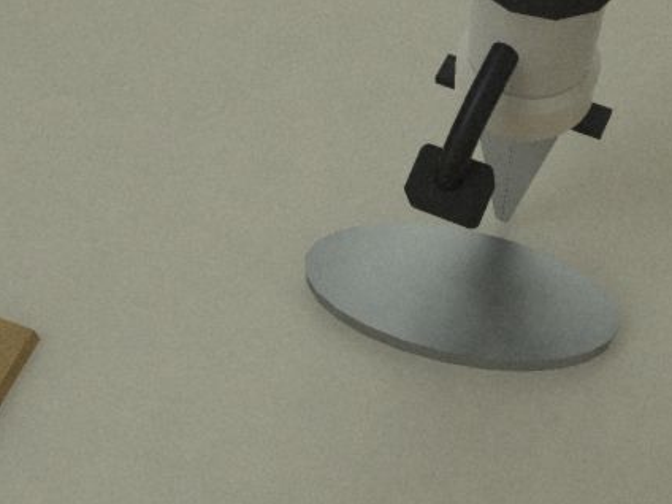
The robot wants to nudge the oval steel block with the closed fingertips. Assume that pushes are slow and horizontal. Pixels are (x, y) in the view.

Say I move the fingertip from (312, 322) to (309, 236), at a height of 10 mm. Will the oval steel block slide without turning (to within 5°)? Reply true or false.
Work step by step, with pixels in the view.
In the view, it goes mostly up.
The center of mass is at (458, 295).
The push's line passes left of the center of mass.
Pushing up, left of the center of mass, turns it clockwise.
Answer: false
